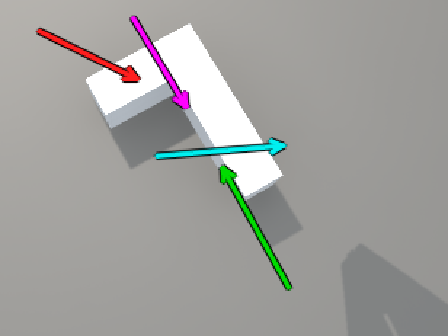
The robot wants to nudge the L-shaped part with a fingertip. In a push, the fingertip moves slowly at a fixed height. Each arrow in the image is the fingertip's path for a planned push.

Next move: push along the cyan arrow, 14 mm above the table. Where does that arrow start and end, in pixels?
From (157, 155) to (283, 145)

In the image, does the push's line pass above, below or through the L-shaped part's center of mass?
Below it

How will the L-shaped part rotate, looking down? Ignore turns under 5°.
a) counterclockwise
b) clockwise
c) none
a
